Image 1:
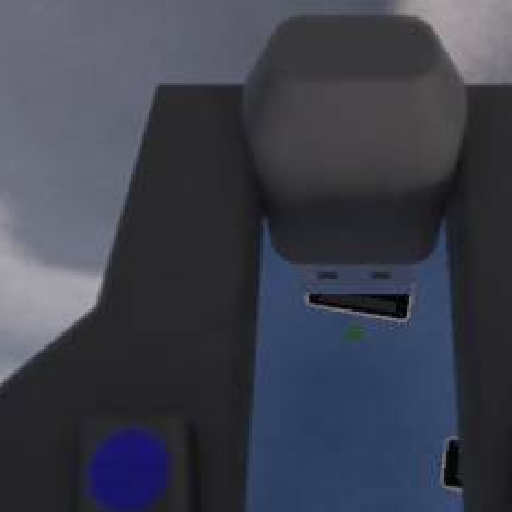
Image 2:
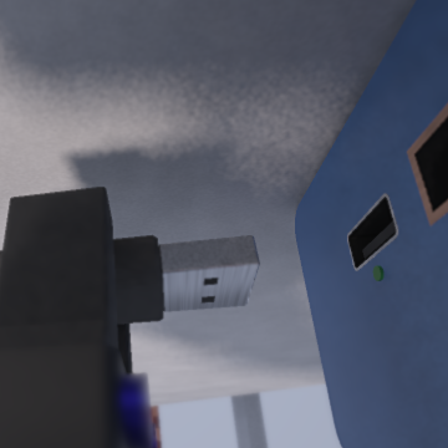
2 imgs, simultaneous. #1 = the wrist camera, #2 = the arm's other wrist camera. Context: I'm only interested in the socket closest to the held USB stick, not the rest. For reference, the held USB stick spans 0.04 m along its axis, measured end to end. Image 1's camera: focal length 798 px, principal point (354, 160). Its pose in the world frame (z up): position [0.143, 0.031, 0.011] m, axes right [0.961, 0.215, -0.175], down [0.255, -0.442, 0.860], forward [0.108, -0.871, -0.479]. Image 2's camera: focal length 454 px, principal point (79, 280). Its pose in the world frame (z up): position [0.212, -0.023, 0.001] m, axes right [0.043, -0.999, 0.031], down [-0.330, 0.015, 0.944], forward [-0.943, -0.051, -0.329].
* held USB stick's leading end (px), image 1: (354, 275)
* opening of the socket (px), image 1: (359, 292)
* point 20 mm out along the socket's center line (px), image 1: (361, 227)
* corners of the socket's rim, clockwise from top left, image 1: (315, 265), (412, 282), (406, 320), (307, 303)
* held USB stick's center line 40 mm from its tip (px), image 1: (354, 49)
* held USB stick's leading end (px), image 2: (250, 272)
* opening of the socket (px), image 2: (370, 235)
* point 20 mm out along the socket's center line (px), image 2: (214, 249)
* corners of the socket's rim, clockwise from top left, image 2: (386, 194), (397, 233), (355, 269), (347, 237)
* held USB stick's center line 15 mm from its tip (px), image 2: (139, 282)
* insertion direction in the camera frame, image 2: [0.98, -0.09, -0.16]
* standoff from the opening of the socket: 16 mm
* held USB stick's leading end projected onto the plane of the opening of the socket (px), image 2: (376, 261)
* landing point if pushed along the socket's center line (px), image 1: (354, 320)

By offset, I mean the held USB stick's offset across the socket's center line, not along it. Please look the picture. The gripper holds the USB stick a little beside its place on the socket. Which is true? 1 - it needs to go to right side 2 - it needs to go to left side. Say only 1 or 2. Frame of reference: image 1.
1

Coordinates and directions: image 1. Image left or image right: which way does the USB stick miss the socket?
Image left

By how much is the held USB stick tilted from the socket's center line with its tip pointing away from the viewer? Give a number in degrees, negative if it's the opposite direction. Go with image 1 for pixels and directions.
0

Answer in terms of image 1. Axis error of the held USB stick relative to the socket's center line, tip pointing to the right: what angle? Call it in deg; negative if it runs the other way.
0

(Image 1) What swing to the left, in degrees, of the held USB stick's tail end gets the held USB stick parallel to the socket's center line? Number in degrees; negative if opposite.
0

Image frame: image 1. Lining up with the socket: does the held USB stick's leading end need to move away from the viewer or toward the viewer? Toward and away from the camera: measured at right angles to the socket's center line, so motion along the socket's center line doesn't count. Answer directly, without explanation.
away

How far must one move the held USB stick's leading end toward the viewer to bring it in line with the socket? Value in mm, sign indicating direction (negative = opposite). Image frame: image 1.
-4

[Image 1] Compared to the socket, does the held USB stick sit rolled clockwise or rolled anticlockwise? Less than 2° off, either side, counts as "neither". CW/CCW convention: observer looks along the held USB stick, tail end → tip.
anticlockwise

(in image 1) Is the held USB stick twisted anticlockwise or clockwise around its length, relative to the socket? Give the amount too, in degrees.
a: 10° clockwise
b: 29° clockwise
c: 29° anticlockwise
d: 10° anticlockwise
d
